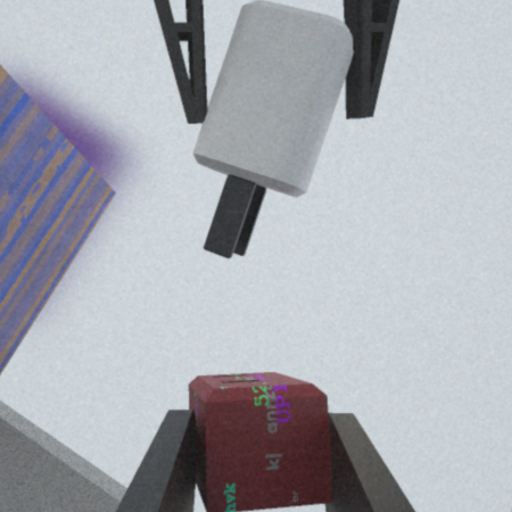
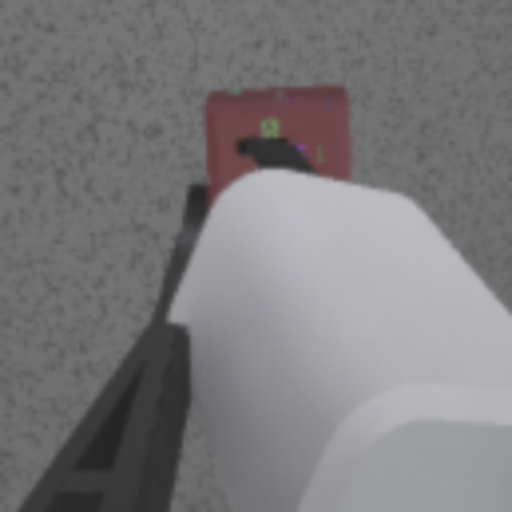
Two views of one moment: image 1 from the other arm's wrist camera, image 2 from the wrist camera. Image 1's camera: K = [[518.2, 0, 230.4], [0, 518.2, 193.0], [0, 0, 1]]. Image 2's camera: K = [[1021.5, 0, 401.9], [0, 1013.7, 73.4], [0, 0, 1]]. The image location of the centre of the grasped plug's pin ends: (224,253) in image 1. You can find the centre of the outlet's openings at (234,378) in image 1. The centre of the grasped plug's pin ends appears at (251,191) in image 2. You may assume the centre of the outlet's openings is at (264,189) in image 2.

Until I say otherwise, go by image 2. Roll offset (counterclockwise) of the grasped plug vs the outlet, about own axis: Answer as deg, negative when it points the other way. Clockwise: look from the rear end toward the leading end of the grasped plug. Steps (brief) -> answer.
Across its leading end, its midline runs from (230,241) to (273,138)
Matched to the outlet, that would run from (252,241) to (250,138)
So it's rolled about 22° clockwise
Final answer: -22
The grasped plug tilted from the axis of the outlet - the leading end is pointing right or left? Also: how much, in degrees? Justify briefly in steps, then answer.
Leading end at (251,191)
50 mm back along its center line: (429,493)
If it were straight, that would be at (219,346)
The difference has a component of 210.5 px right
At about 13.49 px/mm, that's 210.5 / 13.49 = 15.6 mm
Its rear end leans asin(15.6 / 50) = 18° that way, so its leading end points left
Final answer: 18° left
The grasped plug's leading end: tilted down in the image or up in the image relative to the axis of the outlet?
Up
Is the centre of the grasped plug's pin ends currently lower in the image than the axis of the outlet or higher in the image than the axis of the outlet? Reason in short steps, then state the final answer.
Leading end at (251,191), outlet at (264,189)
Gap along the axis ≈ 26.1 mm
Pushed straight in, it lands at (259,151)
Its miss has a component of 38.0 px up in the image
Scale that way ≈ 6.76 px/mm
Offset = 38.0 / 6.76 = 5.6 mm
Final answer: Higher
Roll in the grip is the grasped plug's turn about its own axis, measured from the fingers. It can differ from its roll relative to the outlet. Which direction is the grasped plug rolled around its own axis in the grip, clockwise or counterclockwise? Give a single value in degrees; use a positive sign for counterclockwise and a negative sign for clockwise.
-26
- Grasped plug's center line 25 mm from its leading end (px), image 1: (260,147)
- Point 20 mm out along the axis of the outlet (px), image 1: (231,278)
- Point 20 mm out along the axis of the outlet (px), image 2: (259,224)
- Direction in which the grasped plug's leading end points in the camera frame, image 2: [-0.40, -0.38, 0.83]
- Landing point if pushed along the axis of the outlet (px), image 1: (228,376)
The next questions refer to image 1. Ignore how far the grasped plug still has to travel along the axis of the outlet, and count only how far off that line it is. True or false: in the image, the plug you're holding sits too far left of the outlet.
True
